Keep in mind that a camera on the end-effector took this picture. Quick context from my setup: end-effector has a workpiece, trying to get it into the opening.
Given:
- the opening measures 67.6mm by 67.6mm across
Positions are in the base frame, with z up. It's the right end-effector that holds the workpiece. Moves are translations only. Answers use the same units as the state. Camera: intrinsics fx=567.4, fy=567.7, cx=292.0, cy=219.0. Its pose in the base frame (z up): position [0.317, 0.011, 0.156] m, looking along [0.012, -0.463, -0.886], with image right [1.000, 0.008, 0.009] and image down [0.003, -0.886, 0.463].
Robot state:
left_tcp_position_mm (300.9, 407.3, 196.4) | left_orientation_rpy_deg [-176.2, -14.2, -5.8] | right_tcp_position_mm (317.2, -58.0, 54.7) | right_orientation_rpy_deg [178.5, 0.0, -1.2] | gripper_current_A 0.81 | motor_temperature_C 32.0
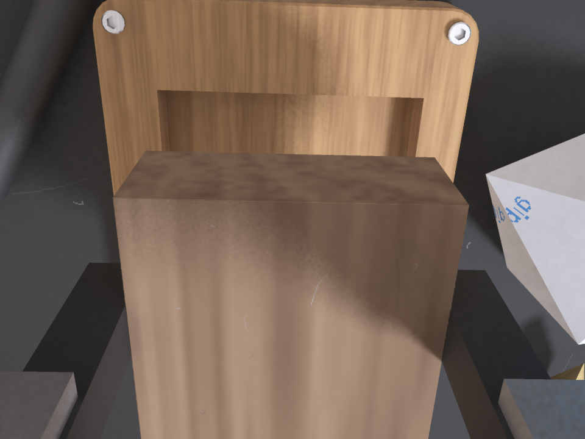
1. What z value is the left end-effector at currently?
196.4

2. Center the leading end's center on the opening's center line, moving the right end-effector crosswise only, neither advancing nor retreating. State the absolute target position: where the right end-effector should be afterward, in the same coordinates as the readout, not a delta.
(317.2, -58.0, 54.7)

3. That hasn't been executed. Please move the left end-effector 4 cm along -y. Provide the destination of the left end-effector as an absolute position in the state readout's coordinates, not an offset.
(300.9, 367.3, 196.4)
